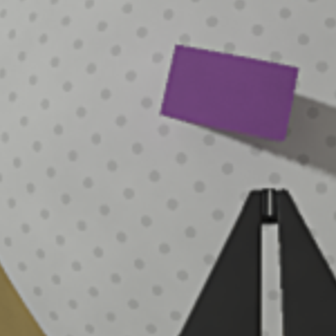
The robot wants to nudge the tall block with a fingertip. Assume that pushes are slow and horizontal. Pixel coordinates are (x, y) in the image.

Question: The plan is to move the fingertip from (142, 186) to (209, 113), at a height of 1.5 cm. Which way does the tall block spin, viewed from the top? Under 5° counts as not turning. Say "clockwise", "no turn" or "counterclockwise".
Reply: clockwise
